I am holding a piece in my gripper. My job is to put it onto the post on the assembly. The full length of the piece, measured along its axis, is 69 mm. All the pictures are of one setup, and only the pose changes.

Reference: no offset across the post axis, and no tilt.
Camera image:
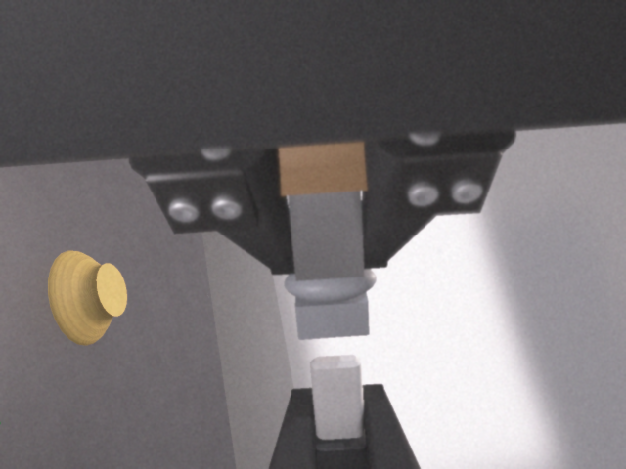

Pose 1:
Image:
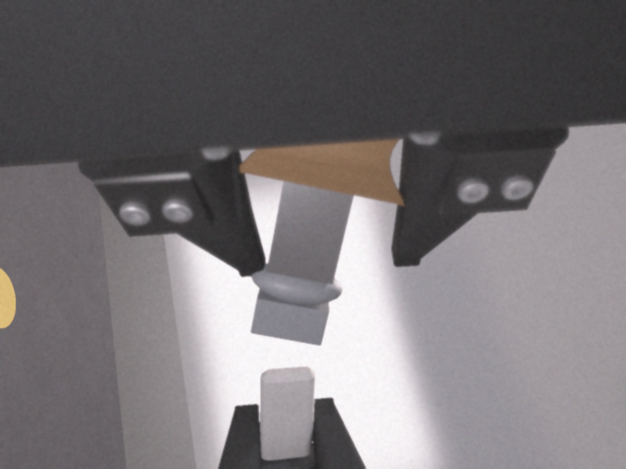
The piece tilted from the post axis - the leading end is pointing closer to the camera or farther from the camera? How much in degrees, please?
Closer, 2°
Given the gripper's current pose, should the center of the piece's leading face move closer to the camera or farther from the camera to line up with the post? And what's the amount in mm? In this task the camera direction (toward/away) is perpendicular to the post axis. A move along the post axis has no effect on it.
Closer, 8.0 mm
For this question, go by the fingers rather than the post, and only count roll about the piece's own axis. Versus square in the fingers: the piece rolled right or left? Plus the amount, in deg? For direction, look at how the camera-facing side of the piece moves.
Right, 1°
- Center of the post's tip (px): (288, 370)
